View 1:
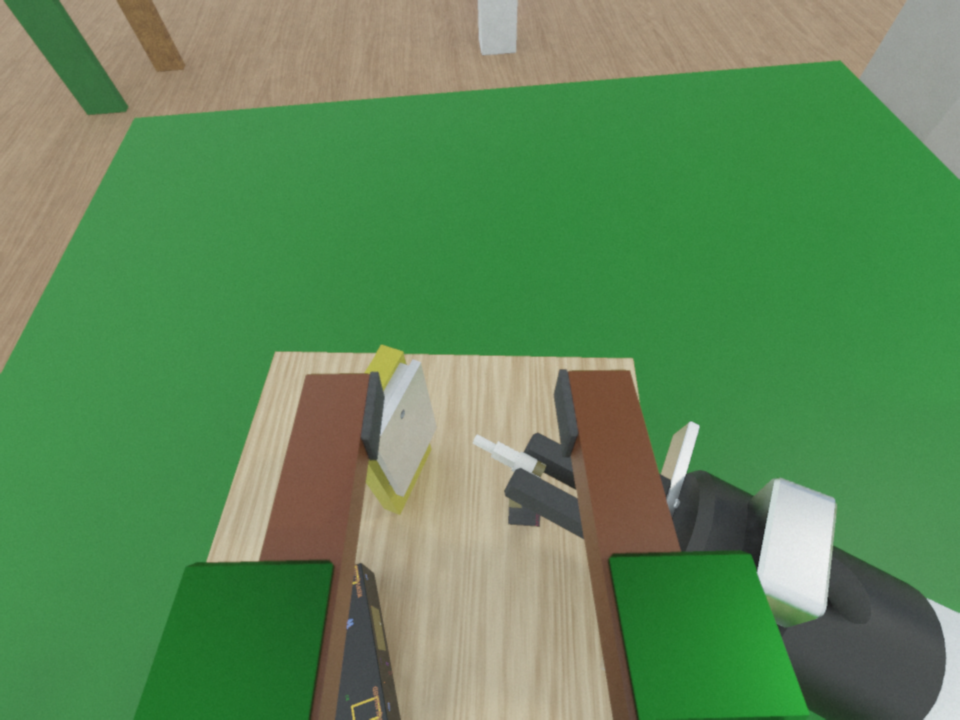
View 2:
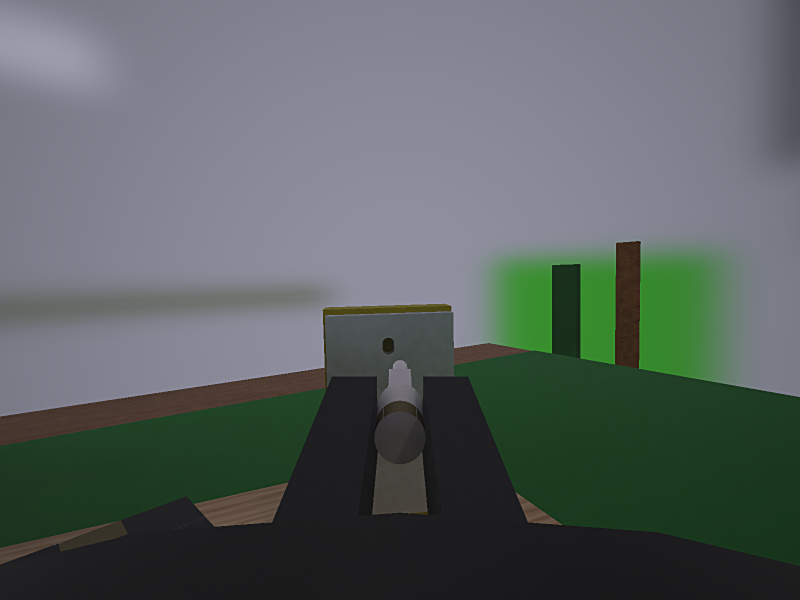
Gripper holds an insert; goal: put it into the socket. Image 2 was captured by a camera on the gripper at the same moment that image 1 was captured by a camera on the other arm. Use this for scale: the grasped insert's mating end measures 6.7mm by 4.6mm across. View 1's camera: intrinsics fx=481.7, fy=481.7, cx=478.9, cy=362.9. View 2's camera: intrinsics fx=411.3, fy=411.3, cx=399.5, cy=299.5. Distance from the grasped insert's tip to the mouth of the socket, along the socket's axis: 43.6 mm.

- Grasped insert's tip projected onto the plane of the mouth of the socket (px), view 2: (390, 346)
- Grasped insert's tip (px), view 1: (475, 438)
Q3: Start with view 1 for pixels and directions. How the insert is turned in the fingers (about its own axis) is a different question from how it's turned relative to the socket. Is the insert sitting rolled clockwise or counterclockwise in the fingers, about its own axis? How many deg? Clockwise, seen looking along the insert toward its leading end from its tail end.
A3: 0 deg
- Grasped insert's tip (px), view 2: (400, 369)
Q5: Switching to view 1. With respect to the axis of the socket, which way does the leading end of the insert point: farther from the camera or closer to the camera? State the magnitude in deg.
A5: Closer, 6 deg
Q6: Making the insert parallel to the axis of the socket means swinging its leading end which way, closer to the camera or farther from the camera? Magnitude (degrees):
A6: Farther, 6 deg
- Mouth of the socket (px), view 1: (402, 414)
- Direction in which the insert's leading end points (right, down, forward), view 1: [-0.88, -0.45, 0.14]
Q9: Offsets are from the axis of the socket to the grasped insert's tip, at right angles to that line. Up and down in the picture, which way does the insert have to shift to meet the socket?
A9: Down
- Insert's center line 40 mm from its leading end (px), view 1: (541, 474)
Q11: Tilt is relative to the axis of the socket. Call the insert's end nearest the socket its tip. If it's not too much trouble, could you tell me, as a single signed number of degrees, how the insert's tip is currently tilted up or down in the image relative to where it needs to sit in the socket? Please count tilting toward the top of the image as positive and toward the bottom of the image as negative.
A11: +8°
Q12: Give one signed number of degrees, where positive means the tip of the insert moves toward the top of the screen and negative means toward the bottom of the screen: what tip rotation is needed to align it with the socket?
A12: -8
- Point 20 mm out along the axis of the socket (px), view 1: (434, 425)
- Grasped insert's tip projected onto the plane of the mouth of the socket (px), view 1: (403, 413)
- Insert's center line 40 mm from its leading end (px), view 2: (400, 438)
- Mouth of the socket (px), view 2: (388, 346)
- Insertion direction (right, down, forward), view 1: [-0.93, -0.30, 0.22]
